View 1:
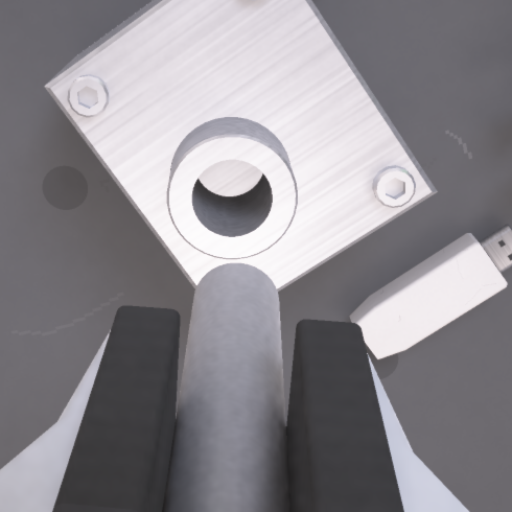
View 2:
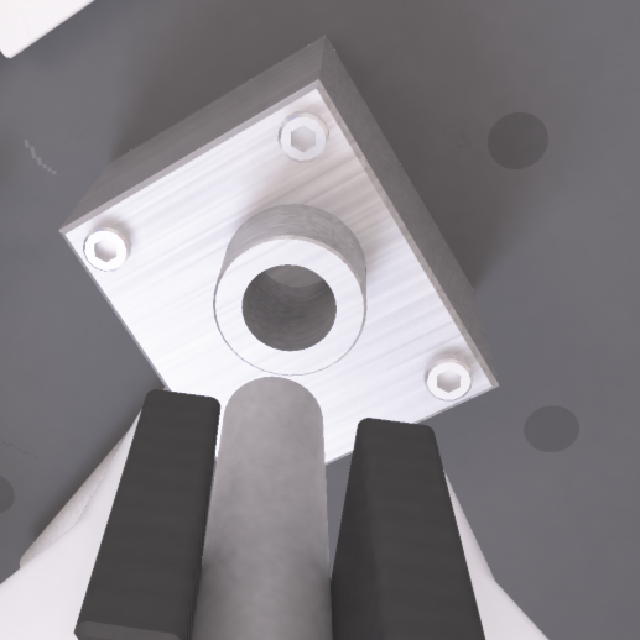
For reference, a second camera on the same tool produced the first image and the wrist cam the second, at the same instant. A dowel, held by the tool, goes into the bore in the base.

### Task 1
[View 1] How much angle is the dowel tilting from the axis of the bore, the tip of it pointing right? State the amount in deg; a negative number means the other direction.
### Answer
3
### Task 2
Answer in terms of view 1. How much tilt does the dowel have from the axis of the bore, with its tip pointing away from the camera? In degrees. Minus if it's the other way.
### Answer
-2
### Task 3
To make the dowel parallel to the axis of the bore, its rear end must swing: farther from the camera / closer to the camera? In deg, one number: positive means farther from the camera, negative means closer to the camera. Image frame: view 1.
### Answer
-2
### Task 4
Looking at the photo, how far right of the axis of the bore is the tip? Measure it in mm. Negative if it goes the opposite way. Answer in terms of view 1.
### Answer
-0.4
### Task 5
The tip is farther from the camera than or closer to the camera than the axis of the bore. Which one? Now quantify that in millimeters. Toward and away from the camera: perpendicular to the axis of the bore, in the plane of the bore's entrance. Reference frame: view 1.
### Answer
2.5 mm farther
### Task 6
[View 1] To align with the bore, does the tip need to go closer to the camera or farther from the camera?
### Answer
closer
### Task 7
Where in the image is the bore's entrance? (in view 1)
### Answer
[232, 198]
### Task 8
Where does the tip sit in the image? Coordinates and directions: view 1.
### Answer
[236, 301]
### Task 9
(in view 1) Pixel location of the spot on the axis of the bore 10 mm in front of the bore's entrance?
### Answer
[233, 218]
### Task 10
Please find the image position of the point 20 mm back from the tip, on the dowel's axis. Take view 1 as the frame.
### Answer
[232, 388]
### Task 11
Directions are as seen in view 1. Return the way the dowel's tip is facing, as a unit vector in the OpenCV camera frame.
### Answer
[0.10, -0.33, 0.94]
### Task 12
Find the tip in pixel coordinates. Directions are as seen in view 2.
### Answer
[273, 421]
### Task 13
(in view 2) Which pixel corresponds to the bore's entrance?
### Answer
[288, 308]
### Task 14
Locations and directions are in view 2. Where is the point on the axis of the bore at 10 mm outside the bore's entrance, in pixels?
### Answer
[284, 340]
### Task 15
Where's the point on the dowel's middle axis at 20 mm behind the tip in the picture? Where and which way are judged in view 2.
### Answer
[267, 529]
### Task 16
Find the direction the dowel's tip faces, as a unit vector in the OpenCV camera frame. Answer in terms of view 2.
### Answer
[0.10, -0.33, 0.94]
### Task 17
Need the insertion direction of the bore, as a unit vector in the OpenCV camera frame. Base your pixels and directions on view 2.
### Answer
[0.14, -0.37, 0.92]
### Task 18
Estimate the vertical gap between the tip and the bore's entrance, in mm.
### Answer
34.9
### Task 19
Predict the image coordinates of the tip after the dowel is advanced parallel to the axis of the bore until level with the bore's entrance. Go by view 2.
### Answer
[291, 290]
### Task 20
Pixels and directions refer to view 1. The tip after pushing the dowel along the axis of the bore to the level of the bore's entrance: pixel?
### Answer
[230, 214]
